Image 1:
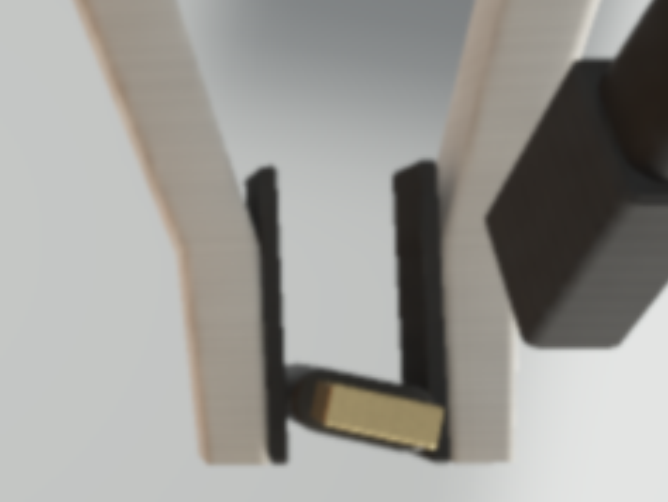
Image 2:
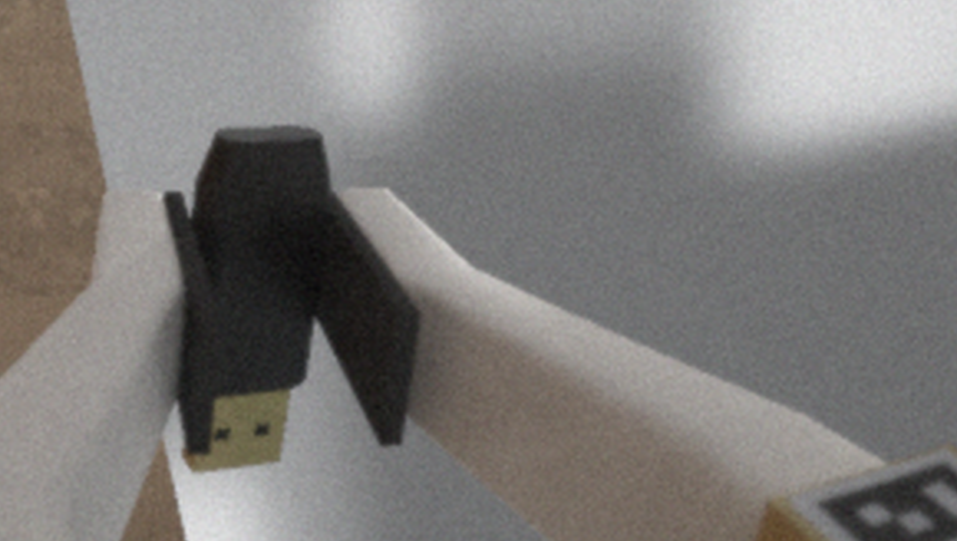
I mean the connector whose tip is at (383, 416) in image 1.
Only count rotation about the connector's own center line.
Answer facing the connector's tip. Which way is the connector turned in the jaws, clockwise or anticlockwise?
clockwise
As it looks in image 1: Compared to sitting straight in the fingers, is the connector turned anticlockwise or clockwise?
clockwise
